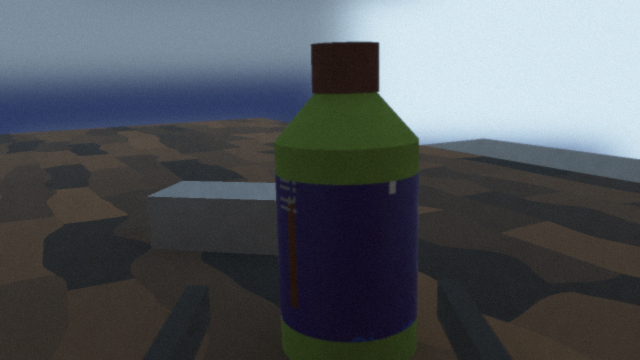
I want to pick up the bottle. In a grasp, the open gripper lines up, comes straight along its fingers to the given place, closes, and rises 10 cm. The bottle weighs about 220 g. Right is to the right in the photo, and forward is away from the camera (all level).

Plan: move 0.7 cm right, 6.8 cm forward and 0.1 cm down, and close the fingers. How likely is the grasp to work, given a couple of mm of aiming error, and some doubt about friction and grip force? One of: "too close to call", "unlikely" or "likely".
too close to call
